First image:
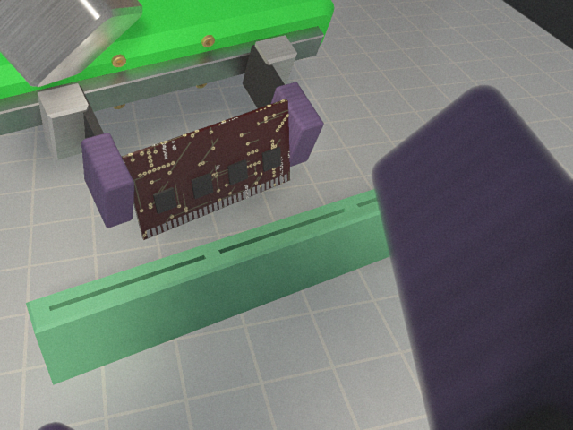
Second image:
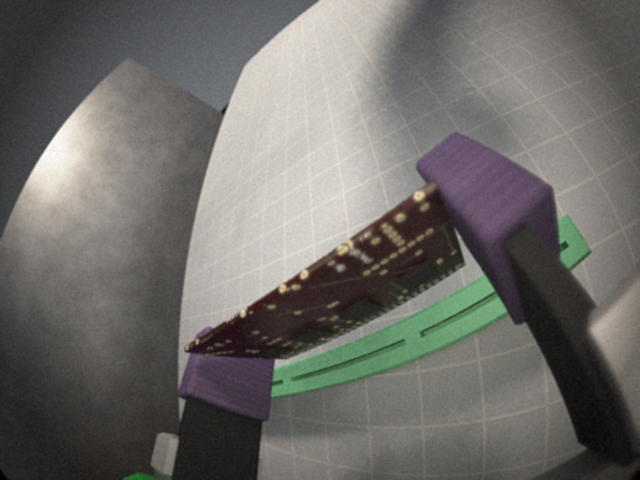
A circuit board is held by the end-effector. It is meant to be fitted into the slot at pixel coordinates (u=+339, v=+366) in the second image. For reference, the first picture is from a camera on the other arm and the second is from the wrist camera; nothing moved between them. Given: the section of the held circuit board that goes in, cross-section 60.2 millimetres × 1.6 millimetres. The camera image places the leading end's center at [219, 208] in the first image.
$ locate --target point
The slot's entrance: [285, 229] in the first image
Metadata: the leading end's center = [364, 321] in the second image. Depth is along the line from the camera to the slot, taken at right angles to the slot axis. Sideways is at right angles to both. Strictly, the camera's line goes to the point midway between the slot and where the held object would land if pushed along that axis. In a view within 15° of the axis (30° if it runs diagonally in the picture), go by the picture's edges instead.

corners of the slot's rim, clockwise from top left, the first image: [218, 250], [344, 208], [346, 211], [221, 253]
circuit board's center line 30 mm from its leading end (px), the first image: [211, 141]
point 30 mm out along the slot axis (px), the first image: [287, 172]
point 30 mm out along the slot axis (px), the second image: [286, 372]
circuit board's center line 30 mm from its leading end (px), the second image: [287, 306]
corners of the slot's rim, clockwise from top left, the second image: [290, 377], [403, 339], [405, 344], [291, 381]
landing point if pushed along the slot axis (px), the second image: [402, 323]
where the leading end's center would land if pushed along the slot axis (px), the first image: [222, 263]
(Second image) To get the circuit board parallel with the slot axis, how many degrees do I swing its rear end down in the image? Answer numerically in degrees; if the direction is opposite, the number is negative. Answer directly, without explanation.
+1
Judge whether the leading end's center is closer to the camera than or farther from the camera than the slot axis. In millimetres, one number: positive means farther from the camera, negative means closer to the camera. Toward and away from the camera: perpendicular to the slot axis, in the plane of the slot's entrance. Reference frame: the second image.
-29
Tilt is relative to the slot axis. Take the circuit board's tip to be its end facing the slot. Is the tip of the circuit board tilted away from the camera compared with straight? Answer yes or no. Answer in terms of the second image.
yes
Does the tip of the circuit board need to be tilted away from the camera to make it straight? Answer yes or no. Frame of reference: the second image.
no
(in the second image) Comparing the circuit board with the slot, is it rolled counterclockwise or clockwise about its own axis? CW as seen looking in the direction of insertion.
counterclockwise
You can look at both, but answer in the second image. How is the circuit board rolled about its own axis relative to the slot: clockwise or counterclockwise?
counterclockwise
